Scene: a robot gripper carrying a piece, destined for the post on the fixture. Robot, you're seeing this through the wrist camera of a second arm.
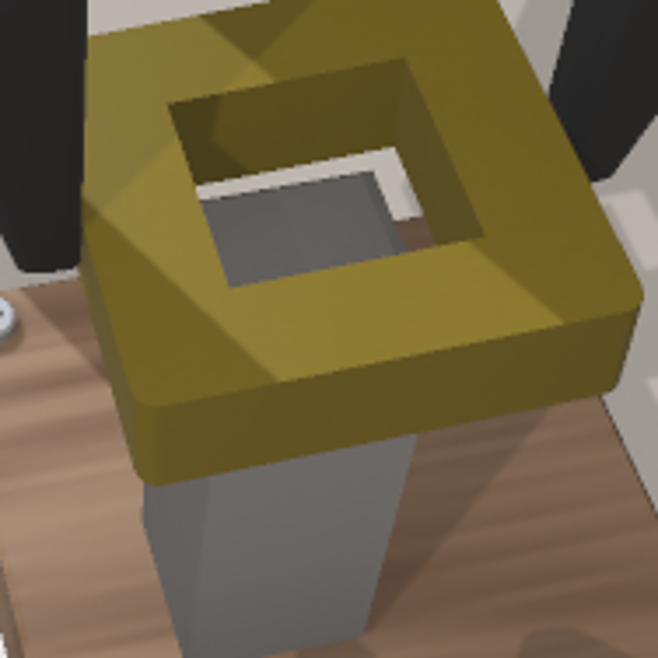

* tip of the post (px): (302, 256)
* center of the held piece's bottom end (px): (314, 255)
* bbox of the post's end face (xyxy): [192, 175, 418, 343]
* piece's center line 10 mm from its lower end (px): (320, 176)
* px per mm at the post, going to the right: 11.5
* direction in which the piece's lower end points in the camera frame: [0.08, 0.58, 0.81]
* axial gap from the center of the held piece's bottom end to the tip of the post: 3.4 mm
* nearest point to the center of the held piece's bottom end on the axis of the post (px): (307, 231)
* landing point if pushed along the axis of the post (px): (310, 280)
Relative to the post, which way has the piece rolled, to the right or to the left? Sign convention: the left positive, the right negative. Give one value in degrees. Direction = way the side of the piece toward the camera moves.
1
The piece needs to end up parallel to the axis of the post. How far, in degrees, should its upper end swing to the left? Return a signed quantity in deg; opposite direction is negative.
-4
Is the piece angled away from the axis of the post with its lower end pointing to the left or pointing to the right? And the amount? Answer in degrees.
4° right
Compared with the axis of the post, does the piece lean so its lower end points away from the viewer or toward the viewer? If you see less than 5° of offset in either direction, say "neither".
neither
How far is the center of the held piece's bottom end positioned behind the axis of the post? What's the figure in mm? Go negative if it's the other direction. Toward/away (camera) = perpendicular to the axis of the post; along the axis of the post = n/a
-2.6
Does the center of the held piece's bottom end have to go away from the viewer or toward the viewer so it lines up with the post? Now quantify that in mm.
2.6 mm away
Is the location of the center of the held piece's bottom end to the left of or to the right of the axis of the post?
right
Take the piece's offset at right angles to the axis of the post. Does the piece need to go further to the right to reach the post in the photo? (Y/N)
N
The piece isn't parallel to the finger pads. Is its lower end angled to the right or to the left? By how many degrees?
3° right
